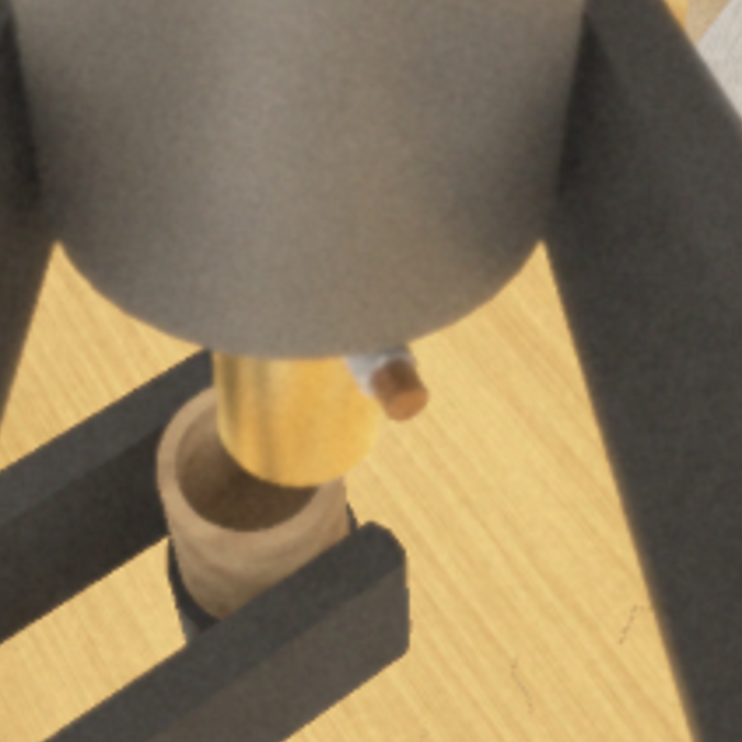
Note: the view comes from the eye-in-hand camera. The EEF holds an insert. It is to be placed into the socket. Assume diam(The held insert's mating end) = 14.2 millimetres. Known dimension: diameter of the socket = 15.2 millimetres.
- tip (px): [299, 419]
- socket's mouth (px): [250, 460]
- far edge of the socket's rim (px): [242, 394]
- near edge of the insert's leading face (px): [309, 485]
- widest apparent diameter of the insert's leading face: 155 px
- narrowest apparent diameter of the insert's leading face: 127 px
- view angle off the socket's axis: 28 degrees
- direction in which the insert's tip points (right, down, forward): [-0.01, 0.77, 0.64]
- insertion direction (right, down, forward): [0.04, 0.67, 0.74]
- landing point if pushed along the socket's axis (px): [310, 528]
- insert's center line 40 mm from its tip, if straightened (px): [269, 124]

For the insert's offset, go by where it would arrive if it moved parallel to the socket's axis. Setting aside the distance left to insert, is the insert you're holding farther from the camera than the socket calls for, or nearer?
Nearer

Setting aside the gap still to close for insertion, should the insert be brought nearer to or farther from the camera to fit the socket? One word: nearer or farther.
farther

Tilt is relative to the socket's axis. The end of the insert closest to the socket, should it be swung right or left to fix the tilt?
It should be swung right.

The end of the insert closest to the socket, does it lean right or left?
It leans left.

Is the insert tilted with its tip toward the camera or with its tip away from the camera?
It's tilted 7° with its tip toward the camera.

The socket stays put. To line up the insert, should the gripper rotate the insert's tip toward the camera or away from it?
Rotate the tip 7° away from the camera.
